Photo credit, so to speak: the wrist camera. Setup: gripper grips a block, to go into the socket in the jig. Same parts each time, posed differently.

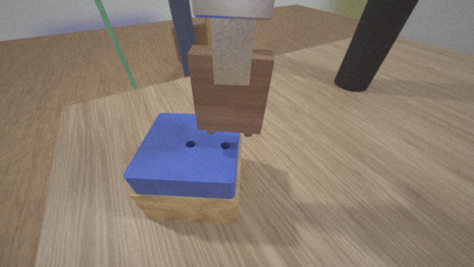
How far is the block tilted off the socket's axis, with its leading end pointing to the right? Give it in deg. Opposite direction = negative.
-3
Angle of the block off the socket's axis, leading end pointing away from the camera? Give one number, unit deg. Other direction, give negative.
1
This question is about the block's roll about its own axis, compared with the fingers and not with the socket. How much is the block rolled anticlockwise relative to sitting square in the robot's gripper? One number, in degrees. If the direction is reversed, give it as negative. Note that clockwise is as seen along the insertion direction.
-3
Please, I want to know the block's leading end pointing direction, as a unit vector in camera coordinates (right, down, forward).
[-0.05, 0.71, 0.71]

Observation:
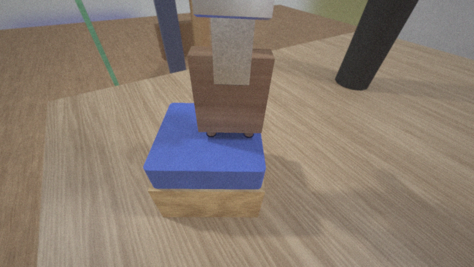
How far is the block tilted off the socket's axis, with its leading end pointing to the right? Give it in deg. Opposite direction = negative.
0
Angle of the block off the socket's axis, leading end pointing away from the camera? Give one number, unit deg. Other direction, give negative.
0
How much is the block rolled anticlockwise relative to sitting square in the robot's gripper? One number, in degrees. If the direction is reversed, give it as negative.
0
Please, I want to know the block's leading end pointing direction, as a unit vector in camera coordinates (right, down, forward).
[-0.04, 0.71, 0.70]

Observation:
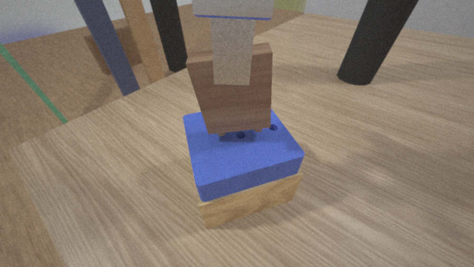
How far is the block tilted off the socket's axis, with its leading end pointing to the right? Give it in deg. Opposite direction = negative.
6
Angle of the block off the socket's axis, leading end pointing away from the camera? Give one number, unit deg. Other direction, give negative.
2
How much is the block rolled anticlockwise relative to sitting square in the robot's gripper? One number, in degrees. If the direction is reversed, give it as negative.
2
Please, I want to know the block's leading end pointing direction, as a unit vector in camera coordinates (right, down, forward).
[0.11, 0.68, 0.72]

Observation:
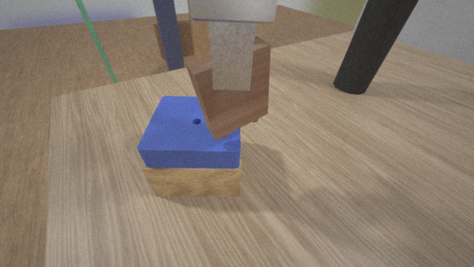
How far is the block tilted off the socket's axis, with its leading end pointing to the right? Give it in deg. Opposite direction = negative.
8
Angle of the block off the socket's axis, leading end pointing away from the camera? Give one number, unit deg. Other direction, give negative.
7
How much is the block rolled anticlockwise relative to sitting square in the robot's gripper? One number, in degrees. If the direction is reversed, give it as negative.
28
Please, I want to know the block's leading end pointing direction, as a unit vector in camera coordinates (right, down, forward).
[0.09, 0.61, 0.79]

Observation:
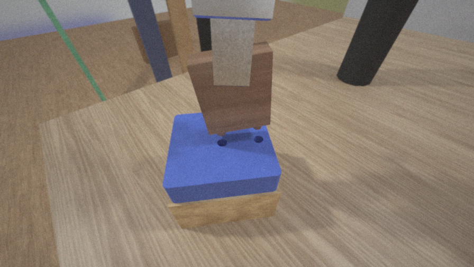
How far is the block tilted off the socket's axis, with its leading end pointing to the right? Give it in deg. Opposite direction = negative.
6
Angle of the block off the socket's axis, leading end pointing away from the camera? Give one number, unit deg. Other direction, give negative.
3
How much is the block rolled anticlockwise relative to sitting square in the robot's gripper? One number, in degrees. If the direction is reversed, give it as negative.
7
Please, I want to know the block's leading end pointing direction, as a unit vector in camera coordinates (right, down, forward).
[0.10, 0.66, 0.74]

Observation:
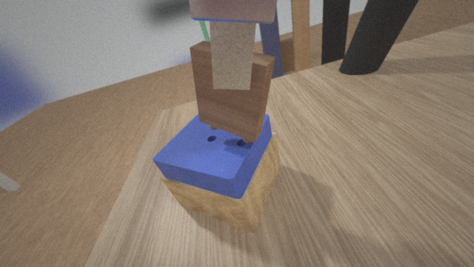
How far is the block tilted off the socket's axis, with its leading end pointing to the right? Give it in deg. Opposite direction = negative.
-14
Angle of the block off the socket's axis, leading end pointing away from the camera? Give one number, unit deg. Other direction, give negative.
11
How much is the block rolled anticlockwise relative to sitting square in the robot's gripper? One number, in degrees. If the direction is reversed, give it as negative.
-27
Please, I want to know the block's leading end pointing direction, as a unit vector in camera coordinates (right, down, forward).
[-0.04, 0.71, 0.70]

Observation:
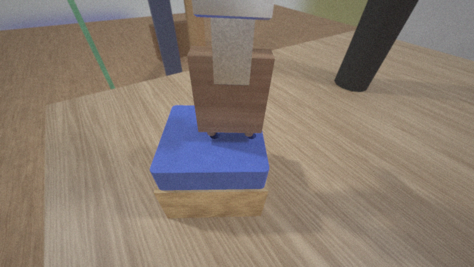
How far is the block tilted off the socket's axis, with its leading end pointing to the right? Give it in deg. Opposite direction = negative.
0
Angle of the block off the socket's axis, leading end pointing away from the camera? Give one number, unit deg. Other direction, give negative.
0
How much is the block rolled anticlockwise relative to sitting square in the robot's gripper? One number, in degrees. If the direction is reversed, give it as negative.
0
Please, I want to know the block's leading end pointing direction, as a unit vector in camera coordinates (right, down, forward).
[-0.04, 0.71, 0.70]
